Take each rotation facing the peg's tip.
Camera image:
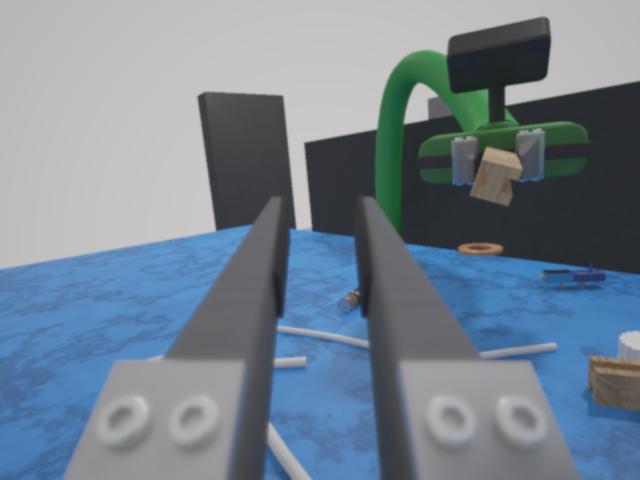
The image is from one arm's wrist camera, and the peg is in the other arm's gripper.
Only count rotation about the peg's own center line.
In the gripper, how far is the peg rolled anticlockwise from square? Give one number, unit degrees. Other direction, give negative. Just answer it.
-19.3
